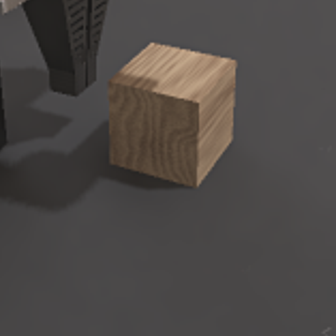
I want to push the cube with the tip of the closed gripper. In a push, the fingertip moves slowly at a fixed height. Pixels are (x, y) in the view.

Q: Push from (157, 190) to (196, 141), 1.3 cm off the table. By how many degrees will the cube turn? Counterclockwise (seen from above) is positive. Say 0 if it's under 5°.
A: 24

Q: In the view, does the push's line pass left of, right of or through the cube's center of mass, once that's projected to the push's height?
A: Right of it

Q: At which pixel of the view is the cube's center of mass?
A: (173, 112)
